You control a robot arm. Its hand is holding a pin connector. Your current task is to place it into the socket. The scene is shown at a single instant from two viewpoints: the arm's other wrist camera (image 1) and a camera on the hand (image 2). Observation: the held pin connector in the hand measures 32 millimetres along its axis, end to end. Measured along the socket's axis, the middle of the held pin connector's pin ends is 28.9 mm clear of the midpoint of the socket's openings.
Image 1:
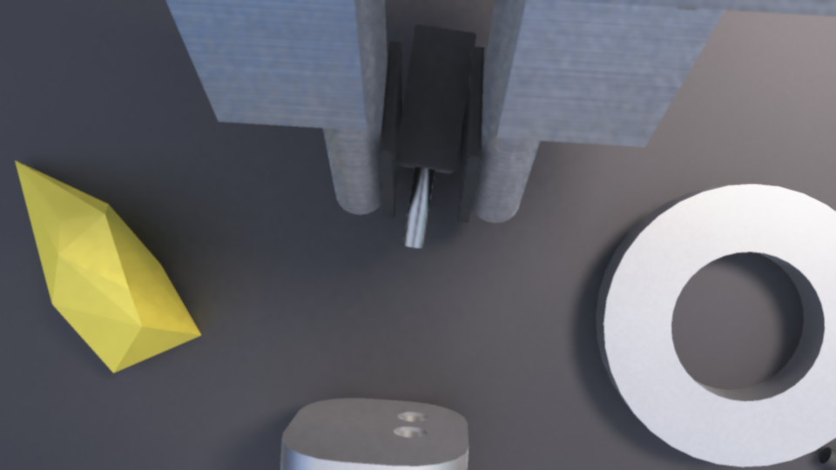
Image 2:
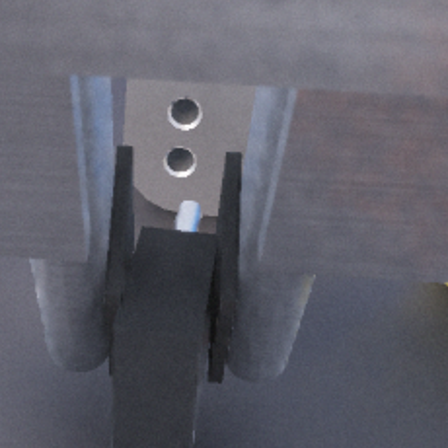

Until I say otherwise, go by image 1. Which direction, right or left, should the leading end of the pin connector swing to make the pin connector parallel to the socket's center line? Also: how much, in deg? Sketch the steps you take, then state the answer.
Leading end at (413, 244)
30 mm back along its center line: (442, 55)
If it were straight, that would be at (424, 53)
The difference has a component of 17.6 px right
At about 6.39 px/mm, that's 17.6 / 6.39 = 2.8 mm
Its back end leans asin(2.8 / 30) = 5° that way, so its leading end points left
Final answer: 5° right

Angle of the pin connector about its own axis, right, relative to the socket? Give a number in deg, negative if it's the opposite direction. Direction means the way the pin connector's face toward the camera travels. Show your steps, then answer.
Across its leading end, its midline runs from (404, 243) to (422, 245)
Matched to the socket, that would run from (404, 243) to (422, 246)
So it's rolled about 2° right
Final answer: 2

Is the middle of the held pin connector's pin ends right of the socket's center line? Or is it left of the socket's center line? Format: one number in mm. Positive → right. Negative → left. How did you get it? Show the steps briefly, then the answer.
Leading end at (413, 244), socket at (411, 424)
Gap along the axis ≈ 28.9 mm
Pushed straight in, it lands at (402, 423)
Its miss has a component of 9.0 px left
Scale that way ≈ 6.22 px/mm
Offset = 9.0 / 6.22 = 1.4 mm
Final answer: -1.4

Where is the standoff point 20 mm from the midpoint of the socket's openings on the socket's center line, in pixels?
(419, 300)

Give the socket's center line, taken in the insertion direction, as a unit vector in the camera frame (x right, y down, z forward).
[-0.06, 1.00, 0.05]

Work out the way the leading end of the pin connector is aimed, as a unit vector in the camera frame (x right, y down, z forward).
[-0.15, 0.99, 0.06]

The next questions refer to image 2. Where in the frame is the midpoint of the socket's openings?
(182, 138)

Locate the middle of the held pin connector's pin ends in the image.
(187, 238)

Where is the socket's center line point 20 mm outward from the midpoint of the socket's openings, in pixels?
(178, 204)

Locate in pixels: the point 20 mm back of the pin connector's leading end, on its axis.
(168, 328)

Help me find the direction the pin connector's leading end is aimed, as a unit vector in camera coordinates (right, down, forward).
[0.13, -0.64, 0.76]

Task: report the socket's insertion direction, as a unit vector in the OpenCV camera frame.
[0.04, -0.65, 0.76]

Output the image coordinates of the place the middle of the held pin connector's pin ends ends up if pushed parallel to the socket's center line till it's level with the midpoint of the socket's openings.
(192, 137)
